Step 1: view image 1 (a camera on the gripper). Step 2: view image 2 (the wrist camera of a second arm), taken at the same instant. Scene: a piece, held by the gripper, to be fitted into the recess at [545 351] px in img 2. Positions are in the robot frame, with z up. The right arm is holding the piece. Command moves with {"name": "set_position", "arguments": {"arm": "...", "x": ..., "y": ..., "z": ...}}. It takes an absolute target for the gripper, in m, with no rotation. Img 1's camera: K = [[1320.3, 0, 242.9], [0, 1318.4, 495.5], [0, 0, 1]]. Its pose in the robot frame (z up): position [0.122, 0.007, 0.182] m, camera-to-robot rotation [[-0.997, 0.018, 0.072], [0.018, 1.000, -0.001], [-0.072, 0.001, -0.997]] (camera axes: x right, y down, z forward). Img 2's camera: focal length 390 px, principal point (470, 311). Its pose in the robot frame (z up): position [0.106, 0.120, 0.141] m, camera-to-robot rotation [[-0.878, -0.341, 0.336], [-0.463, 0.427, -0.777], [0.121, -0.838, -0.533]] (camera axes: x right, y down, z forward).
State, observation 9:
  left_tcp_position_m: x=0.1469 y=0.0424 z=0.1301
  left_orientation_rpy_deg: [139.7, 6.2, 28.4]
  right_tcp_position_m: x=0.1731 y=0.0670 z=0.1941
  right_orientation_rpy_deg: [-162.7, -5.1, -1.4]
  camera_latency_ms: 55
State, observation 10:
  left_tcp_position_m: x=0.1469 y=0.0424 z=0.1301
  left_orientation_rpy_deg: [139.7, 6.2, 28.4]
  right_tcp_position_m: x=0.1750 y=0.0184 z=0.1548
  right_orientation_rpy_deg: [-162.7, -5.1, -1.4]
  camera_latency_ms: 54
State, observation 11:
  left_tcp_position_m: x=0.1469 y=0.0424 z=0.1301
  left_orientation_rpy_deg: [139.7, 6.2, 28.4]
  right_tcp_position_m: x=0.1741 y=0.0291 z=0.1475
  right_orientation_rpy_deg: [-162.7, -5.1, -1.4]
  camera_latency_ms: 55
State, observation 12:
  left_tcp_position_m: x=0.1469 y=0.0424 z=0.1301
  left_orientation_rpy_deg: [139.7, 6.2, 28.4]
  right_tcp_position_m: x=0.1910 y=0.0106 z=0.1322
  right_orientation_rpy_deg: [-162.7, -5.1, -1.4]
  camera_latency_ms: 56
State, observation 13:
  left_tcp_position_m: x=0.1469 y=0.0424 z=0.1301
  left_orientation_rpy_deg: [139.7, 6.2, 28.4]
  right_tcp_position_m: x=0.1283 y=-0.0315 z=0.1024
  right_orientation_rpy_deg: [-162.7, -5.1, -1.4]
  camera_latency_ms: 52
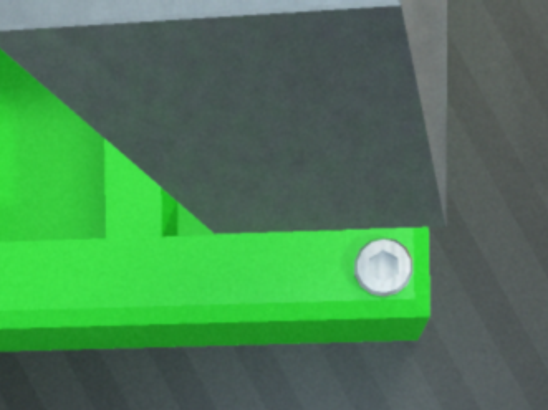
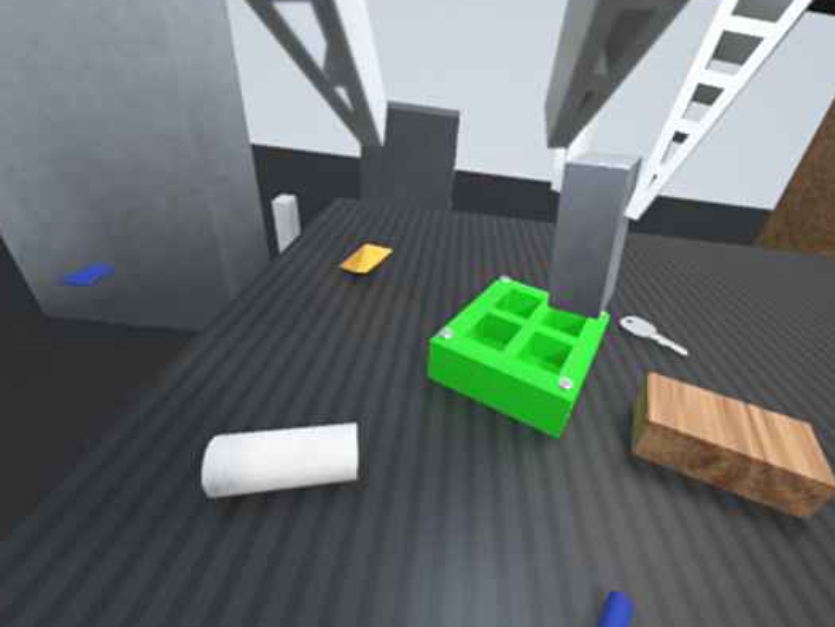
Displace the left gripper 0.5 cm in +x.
{"name": "set_position", "arguments": {"arm": "left", "x": 0.1519, "y": 0.0424, "z": 0.1301}}
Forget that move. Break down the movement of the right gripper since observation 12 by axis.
x=-0.0627 y=-0.0421 z=-0.0298
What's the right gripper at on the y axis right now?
-0.0315
